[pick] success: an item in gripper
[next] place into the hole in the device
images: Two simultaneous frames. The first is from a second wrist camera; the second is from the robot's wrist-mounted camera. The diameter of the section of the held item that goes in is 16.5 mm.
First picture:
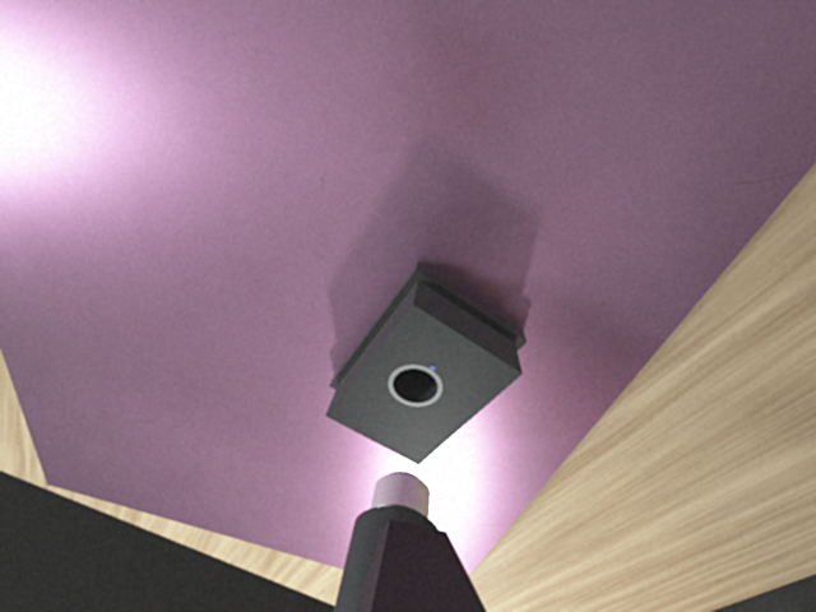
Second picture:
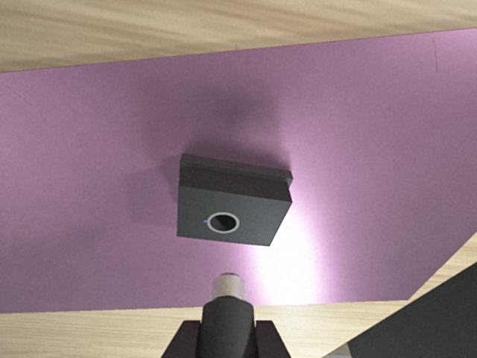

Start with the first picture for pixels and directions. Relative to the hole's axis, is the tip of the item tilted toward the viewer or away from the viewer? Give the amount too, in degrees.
toward, 1°

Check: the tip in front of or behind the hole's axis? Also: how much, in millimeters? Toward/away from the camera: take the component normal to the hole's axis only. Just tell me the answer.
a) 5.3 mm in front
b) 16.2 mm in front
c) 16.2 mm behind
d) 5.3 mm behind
d

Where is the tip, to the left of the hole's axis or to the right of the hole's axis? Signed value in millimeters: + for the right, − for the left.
0.6
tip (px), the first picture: [403, 483]
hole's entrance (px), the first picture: [415, 386]
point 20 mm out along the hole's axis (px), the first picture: [409, 427]
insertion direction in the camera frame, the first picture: [0.12, -0.49, 0.86]
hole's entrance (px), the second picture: [223, 223]
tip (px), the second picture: [228, 278]
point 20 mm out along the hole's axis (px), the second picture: [221, 251]
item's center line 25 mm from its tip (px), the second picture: [227, 338]
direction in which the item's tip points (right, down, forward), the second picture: [-0.01, -0.63, 0.78]
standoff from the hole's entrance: 36.2 mm
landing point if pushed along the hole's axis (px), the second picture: [230, 221]
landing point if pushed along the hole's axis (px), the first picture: [415, 396]

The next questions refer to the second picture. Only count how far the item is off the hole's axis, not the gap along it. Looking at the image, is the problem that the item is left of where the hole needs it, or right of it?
It's right of it.

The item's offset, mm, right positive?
4.7 mm
